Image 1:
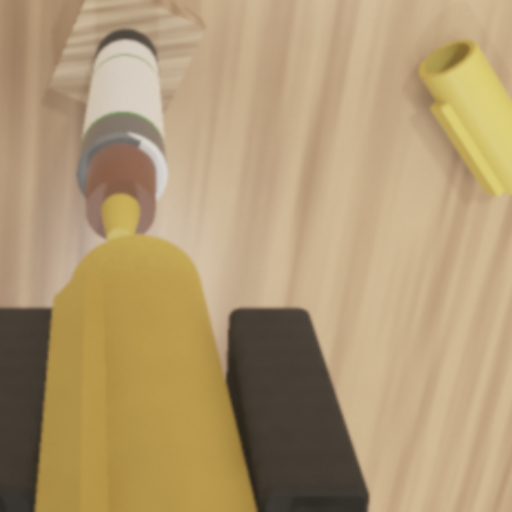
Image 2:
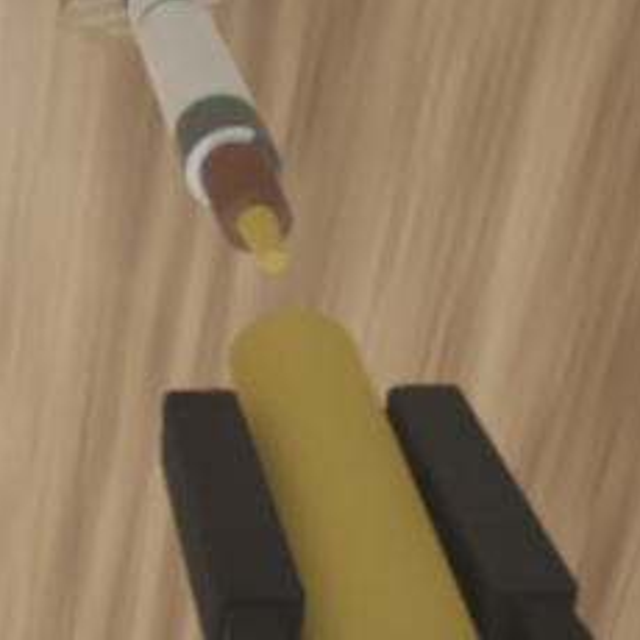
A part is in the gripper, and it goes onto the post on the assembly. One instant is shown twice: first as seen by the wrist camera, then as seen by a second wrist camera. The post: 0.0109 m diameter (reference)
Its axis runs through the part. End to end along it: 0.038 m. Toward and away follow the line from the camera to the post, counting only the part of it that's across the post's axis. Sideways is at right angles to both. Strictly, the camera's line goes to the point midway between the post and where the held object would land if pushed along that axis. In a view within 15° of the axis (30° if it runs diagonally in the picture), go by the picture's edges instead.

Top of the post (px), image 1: (119, 239)
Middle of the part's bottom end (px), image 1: (135, 292)
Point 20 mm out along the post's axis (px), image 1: (116, 335)
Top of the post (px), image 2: (273, 261)
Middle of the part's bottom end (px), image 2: (292, 359)
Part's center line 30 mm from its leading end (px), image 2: (379, 622)
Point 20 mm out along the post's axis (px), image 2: (327, 386)
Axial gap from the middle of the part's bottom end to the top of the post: 14.5 mm
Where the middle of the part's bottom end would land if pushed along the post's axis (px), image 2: (257, 272)
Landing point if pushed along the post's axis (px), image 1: (135, 228)

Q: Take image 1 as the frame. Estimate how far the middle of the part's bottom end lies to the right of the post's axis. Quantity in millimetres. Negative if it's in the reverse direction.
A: 2.0

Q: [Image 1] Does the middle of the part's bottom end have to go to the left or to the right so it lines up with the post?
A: Left

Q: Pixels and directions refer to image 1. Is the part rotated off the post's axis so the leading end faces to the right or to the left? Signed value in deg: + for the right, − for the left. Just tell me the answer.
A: -3

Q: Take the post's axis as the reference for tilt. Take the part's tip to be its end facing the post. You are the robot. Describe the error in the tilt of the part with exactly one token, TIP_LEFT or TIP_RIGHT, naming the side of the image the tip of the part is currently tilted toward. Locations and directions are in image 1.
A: TIP_LEFT

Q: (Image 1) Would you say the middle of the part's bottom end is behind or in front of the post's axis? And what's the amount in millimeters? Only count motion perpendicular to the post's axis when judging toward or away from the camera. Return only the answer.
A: In front, 1.6 mm

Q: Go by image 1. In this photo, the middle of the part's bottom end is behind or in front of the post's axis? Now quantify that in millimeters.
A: In front, 1.6 mm
